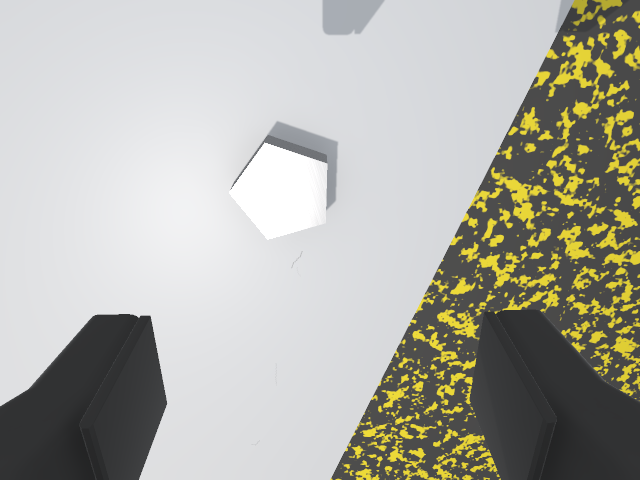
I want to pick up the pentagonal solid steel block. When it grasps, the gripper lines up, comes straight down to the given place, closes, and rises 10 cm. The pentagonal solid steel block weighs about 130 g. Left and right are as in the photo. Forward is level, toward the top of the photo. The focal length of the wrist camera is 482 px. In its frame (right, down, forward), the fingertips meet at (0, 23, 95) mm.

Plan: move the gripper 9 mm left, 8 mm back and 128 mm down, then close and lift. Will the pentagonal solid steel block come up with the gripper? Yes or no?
Yes

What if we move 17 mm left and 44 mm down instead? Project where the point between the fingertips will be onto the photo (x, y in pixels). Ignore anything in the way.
(254, 256)

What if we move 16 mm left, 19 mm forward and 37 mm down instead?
(253, 200)

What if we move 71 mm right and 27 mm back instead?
(638, 453)
